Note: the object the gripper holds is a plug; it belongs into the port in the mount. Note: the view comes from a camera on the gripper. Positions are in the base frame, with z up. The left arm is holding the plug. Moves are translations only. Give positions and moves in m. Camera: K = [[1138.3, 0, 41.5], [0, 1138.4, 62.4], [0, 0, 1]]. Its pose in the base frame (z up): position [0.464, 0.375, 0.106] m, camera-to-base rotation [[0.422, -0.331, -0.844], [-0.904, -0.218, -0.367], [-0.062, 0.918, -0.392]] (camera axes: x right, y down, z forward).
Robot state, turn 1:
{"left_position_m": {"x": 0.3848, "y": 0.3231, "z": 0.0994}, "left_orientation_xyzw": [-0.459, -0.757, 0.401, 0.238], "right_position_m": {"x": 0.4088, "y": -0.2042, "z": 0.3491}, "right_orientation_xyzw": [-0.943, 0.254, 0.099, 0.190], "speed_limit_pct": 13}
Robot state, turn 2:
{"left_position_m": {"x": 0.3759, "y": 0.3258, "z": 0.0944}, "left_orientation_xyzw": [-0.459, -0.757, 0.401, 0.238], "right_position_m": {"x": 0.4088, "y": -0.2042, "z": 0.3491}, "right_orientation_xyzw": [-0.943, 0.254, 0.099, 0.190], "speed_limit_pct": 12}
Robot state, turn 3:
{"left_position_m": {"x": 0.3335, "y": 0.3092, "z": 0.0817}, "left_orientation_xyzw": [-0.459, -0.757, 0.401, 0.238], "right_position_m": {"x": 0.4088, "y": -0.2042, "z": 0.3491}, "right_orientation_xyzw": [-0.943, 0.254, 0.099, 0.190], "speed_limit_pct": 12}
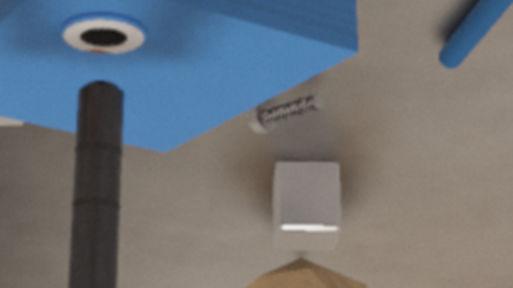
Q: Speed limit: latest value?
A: 12%

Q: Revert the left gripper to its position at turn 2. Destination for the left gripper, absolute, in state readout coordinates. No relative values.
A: {"x": 0.3759, "y": 0.3258, "z": 0.0944}

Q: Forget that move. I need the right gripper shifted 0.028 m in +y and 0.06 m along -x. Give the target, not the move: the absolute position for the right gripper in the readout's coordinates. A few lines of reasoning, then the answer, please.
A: Now at {"x": 0.4088, "y": -0.2042, "z": 0.3491}
Move by {"x": -0.0600, "y": 0.0280, "z": 0.0000}
x: 0.4088 - 0.0600 = 0.3488
y: -0.2042 + 0.0280 = -0.1762
z: 0.3491 + 0.0000 = 0.3491
Answer: {"x": 0.3488, "y": -0.1762, "z": 0.3491}

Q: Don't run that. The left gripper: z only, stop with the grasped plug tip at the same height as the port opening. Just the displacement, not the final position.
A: {"x": 0.0000, "y": 0.0000, "z": -0.0074}
